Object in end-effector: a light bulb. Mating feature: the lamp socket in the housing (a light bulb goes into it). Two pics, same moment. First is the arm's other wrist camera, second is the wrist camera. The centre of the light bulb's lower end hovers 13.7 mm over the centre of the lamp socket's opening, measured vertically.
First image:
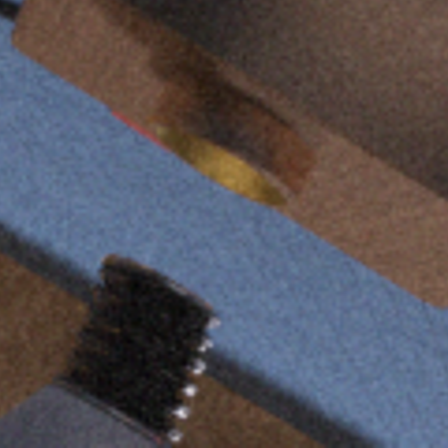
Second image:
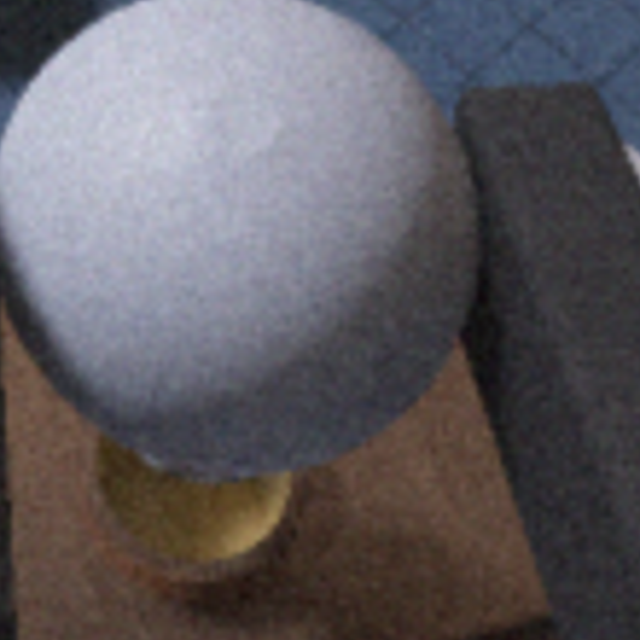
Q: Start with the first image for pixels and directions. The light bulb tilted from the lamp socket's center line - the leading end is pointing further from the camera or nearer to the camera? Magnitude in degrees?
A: further, 1 degree

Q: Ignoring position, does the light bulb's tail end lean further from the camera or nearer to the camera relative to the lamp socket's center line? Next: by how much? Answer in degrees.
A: nearer, 1 degree

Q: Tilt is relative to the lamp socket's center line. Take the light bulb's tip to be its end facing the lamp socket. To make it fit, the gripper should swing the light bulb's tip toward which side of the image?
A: Right

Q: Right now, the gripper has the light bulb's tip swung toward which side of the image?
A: Left
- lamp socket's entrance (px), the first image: [220, 166]
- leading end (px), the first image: [163, 285]
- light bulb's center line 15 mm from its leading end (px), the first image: [105, 431]
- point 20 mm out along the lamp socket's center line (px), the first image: [140, 344]
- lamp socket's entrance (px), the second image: [191, 464]
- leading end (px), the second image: [208, 397]
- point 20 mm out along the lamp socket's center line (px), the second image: [210, 368]
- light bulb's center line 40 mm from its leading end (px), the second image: [234, 171]
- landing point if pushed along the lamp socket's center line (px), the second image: [195, 461]
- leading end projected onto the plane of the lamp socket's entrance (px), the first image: [216, 165]

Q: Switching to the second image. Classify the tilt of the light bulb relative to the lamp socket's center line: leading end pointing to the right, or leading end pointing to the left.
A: right
